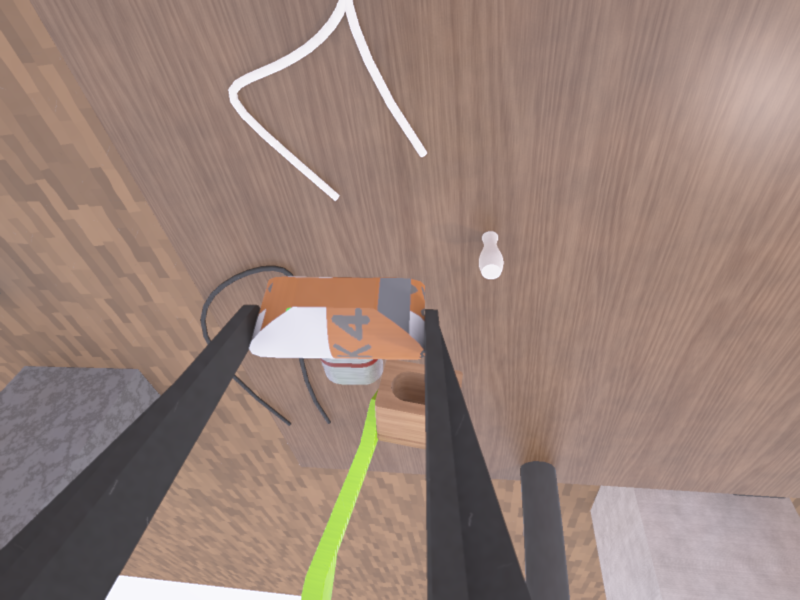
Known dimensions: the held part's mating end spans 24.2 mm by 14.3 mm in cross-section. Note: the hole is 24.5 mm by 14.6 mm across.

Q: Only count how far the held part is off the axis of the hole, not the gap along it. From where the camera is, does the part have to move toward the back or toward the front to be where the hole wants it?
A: front

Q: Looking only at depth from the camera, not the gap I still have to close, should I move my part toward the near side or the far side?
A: Toward the near side.

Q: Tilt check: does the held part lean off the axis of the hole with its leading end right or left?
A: Right

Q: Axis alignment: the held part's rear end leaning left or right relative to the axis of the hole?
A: Left

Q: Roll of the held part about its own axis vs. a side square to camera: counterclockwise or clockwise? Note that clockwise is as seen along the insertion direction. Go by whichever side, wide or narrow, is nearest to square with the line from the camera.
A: Clockwise

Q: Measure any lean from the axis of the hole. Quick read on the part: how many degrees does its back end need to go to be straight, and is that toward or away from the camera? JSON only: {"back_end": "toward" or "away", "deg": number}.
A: {"back_end": "away", "deg": 6}

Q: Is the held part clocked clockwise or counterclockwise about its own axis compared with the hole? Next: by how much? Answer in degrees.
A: Counterclockwise, 9 degrees

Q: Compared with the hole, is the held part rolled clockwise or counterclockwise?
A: Counterclockwise

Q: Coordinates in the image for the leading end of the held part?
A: [354, 369]

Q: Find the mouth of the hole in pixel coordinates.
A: [419, 388]

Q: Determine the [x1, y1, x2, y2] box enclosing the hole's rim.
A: [391, 371, 448, 405]

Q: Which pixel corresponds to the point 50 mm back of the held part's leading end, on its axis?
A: [336, 298]

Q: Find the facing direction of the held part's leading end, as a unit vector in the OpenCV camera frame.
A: [0.02, 0.60, 0.80]

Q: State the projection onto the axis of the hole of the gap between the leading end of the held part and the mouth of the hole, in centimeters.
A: 0.59 cm

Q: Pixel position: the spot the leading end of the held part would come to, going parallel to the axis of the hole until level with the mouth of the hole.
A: [355, 377]
